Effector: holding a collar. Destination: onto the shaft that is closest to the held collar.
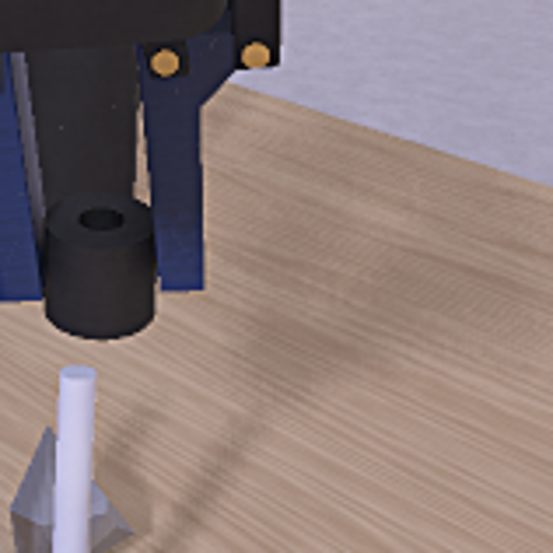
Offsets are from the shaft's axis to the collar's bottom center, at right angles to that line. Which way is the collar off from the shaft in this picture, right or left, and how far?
Right, 3.5 mm

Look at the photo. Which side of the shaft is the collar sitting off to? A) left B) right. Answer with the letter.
B

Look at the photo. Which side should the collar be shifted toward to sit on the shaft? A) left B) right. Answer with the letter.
A

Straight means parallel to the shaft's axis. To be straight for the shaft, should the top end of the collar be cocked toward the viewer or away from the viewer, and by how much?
Away from the viewer, 11°
